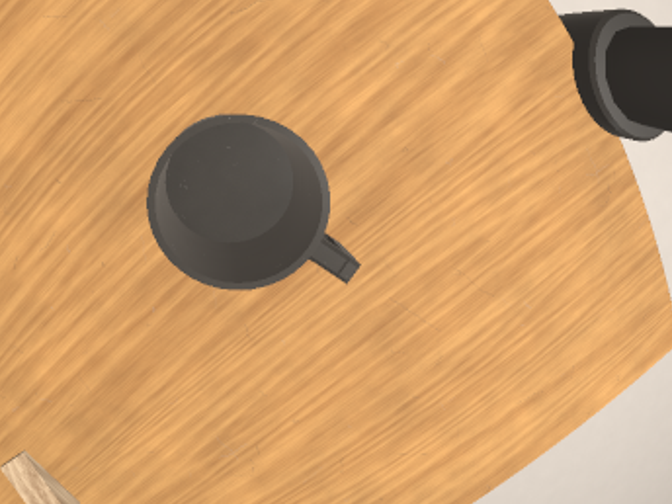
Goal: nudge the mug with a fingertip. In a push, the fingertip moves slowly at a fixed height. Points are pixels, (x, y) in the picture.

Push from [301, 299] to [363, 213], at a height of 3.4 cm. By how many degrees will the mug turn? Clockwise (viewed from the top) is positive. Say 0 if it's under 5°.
-34
